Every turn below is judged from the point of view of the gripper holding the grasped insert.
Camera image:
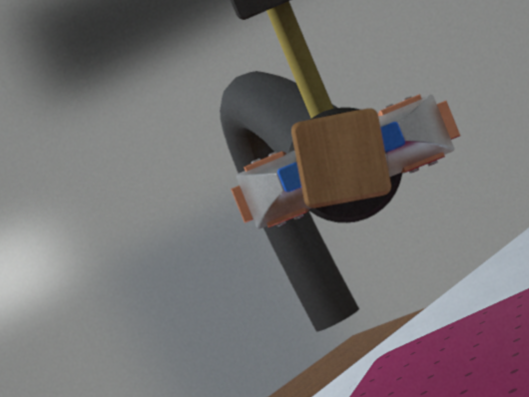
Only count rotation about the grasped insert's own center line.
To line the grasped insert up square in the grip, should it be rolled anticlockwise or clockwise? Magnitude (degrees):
Clockwise, 11.4 degrees

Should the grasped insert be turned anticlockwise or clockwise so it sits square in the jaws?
Clockwise
